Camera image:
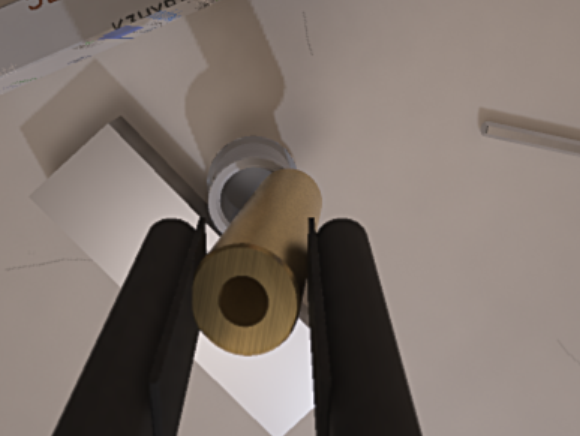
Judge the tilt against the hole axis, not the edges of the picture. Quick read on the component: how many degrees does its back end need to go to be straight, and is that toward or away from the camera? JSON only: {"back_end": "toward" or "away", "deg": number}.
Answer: {"back_end": "away", "deg": 4.5}
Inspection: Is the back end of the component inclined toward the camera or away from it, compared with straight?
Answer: The back end is inclined 4.5° toward the camera.
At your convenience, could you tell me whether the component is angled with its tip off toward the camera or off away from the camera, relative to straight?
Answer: Away
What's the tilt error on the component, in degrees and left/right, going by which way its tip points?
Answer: 10.9° right
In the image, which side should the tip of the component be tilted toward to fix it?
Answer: Left
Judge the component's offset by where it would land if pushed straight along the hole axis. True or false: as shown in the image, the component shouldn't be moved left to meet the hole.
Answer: False
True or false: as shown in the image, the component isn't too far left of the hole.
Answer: True
